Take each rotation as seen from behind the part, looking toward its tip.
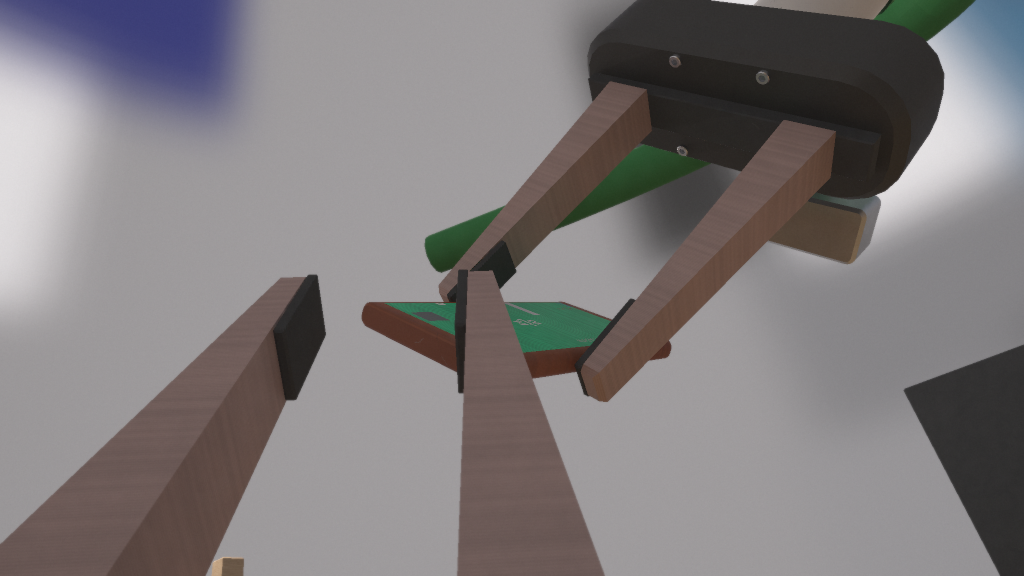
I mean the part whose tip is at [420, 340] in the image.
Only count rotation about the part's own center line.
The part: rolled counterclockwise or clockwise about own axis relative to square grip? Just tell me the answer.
clockwise
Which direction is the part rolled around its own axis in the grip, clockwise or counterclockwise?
clockwise
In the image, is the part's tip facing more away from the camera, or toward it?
toward
